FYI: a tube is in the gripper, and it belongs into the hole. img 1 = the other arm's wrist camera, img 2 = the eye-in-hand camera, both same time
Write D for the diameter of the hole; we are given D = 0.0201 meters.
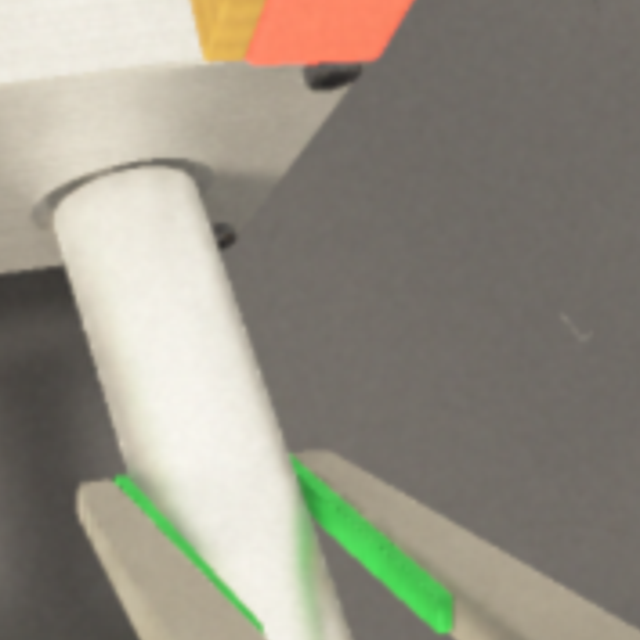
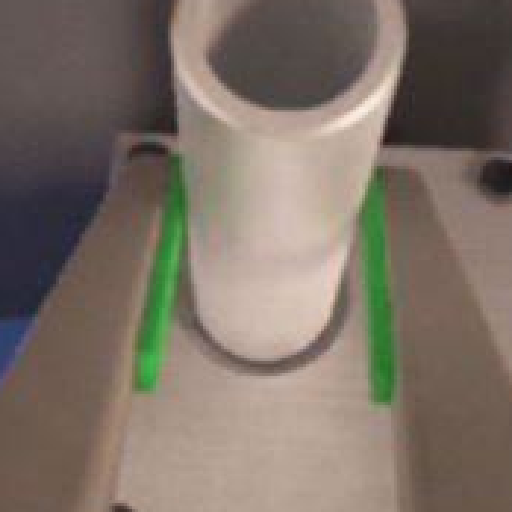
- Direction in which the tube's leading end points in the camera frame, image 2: [0.03, 0.24, 0.97]
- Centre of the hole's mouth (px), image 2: [262, 292]
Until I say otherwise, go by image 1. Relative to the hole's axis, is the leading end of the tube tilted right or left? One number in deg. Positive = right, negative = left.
-2
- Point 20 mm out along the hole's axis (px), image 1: [162, 341]
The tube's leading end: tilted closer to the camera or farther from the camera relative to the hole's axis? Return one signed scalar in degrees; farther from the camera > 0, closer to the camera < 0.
8
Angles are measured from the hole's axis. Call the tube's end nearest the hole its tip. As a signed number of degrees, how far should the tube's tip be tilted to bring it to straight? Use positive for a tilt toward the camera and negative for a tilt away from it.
+8°
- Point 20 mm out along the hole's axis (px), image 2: [265, 229]
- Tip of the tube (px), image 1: [124, 205]
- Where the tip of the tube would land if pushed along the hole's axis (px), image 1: [121, 195]
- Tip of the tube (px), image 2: [263, 293]
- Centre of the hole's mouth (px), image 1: [122, 197]
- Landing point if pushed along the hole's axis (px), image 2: [263, 296]
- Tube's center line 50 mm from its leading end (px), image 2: [275, 165]
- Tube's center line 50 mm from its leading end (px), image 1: [241, 569]
